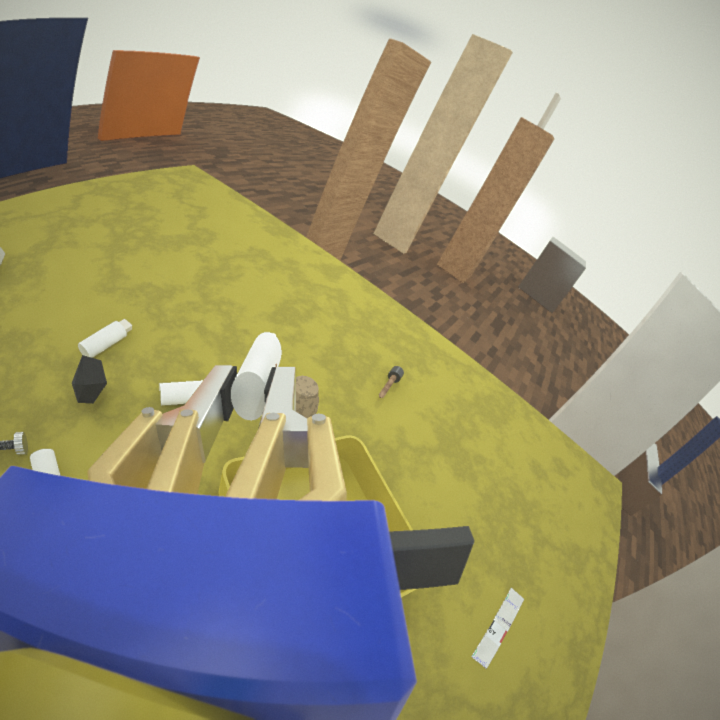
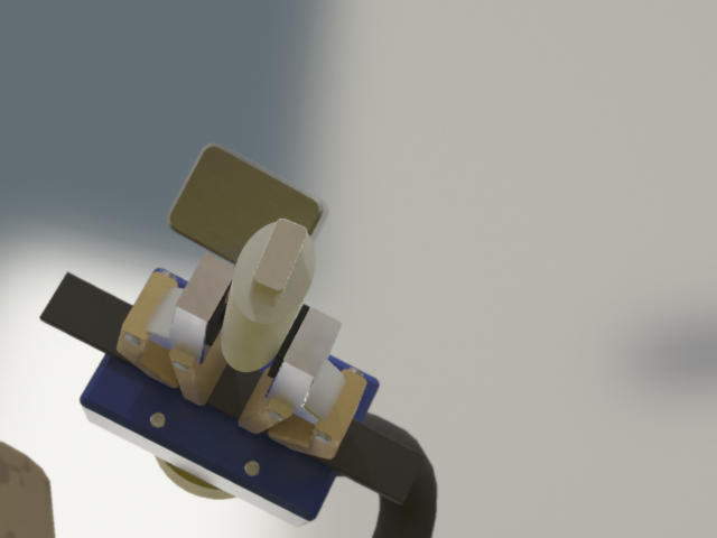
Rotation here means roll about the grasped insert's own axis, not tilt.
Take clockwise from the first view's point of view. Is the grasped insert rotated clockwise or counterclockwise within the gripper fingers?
Clockwise
